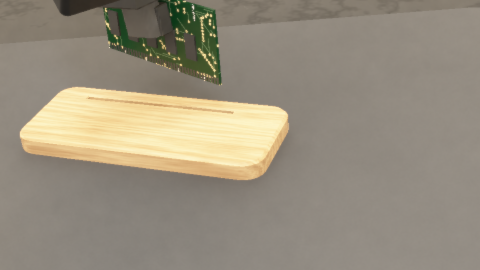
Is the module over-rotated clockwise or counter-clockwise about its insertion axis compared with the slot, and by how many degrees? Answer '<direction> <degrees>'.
clockwise 22.4
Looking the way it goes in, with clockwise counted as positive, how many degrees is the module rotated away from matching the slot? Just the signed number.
+22.4
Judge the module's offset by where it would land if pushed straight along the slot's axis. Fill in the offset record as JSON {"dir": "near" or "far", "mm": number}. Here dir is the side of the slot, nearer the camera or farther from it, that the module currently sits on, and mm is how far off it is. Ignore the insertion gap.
{"dir": "far", "mm": 10}
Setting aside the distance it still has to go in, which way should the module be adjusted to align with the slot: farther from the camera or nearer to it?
Nearer
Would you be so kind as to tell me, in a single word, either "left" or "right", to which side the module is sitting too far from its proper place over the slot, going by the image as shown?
right
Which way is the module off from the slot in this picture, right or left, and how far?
Right, 5 mm
